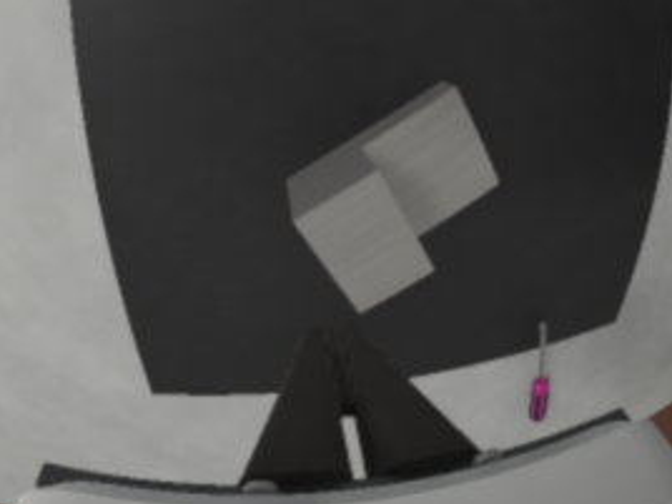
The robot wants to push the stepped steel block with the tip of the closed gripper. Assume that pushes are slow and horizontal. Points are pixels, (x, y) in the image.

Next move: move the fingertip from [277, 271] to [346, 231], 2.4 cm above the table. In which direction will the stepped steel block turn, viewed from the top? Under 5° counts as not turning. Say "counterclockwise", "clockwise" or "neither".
neither
